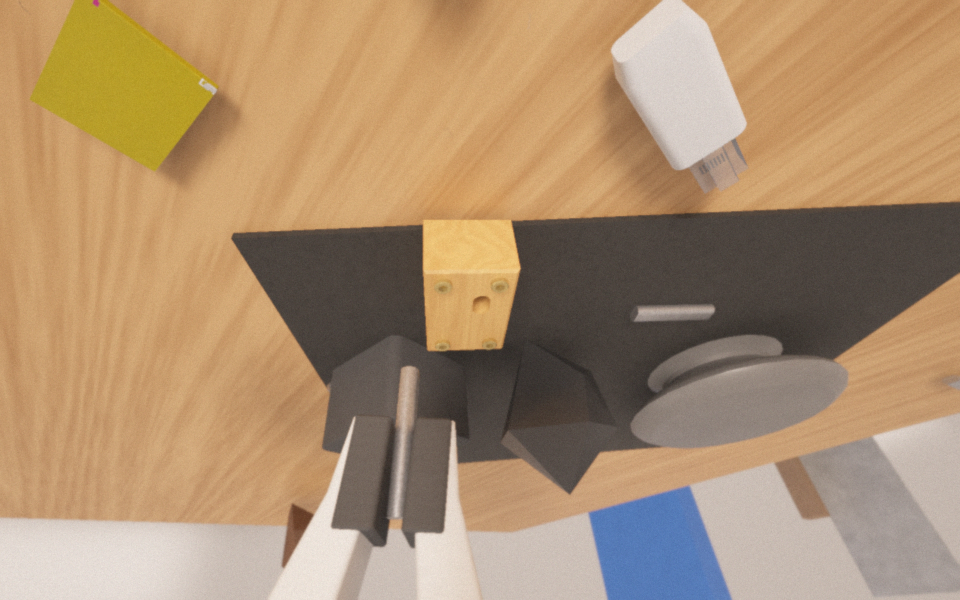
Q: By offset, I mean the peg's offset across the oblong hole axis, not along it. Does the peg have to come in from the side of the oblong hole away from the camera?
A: No

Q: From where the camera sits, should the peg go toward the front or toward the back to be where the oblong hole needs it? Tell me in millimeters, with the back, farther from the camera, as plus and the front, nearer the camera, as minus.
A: +4.9 mm

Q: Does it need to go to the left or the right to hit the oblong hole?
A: right

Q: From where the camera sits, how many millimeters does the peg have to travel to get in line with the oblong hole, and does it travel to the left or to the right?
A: 21.3 mm, to the right

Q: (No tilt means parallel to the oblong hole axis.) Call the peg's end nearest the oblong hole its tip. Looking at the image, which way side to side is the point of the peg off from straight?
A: Right

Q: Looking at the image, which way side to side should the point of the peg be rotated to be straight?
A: Left

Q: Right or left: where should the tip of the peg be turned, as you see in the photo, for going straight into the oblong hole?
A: left

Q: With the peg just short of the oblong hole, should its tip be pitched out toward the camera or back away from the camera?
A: Back away from the camera

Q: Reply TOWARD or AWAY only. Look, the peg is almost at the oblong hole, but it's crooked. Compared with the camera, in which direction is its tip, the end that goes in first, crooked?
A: TOWARD
